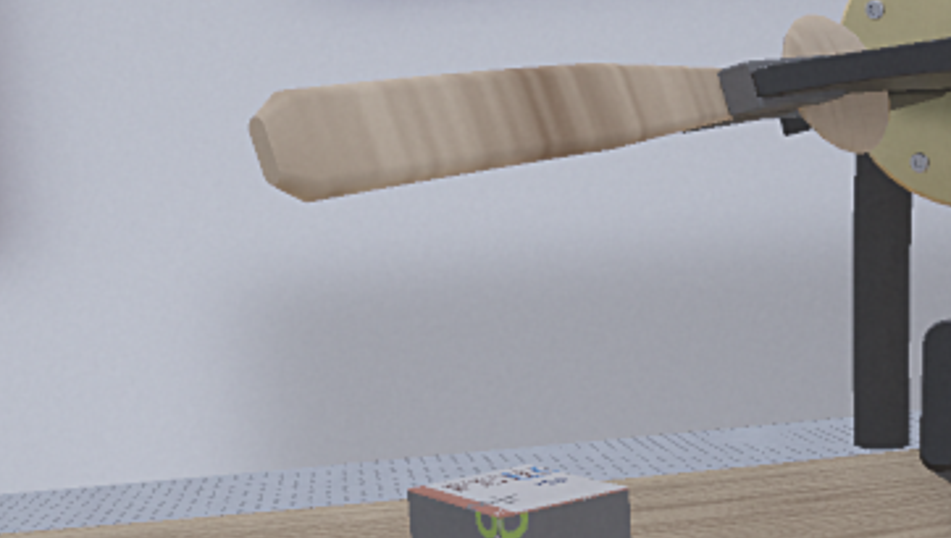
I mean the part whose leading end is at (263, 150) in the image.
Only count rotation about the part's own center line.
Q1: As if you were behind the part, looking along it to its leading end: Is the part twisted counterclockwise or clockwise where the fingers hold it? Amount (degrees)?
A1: clockwise, 5 deg

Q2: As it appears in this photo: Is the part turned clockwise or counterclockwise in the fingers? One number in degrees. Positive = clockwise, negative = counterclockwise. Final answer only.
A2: -5

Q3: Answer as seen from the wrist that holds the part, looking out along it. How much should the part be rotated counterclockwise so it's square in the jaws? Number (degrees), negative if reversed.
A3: +5

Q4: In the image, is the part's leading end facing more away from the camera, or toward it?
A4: toward
